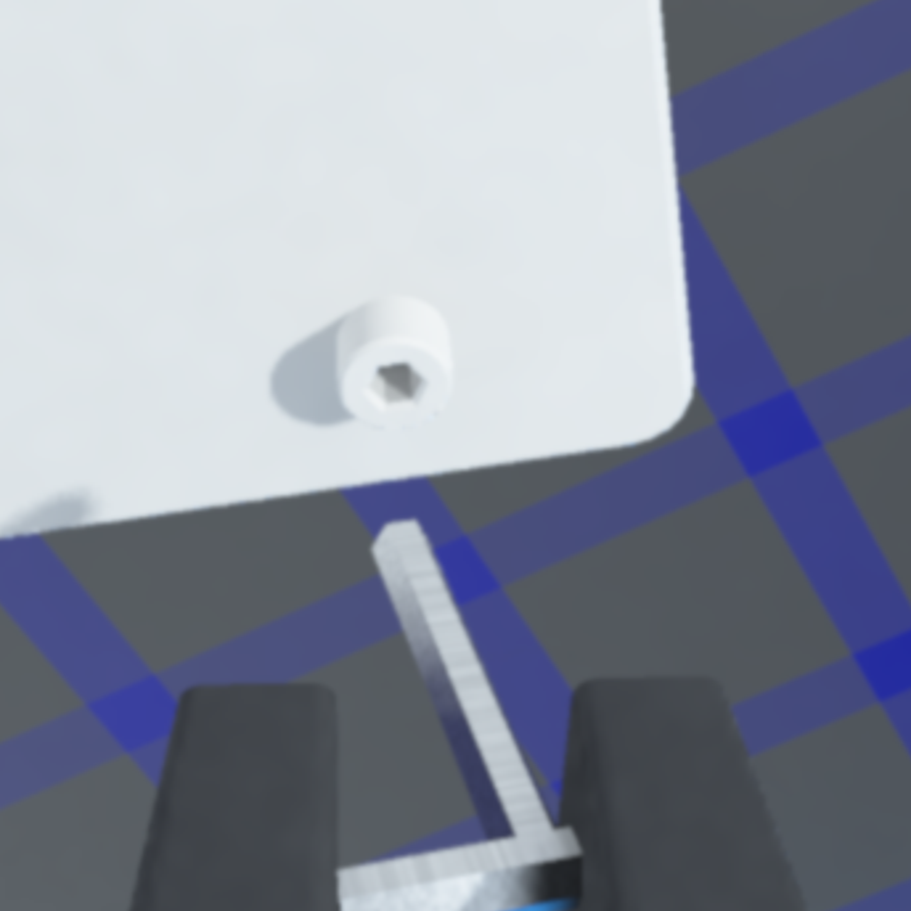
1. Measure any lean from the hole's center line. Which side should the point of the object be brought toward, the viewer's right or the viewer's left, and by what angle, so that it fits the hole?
The viewer's right, 12°
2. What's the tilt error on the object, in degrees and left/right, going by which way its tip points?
12° left
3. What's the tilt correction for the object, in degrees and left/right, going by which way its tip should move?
12° right
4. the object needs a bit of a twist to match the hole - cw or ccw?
ccw
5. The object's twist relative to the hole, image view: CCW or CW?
CW
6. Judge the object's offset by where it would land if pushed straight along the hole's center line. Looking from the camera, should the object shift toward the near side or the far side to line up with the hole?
Far side
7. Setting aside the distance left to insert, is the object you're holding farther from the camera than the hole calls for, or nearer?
Nearer
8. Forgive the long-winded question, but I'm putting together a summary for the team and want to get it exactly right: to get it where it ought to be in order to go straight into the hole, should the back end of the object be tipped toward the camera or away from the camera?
Away
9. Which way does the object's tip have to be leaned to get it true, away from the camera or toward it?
Toward
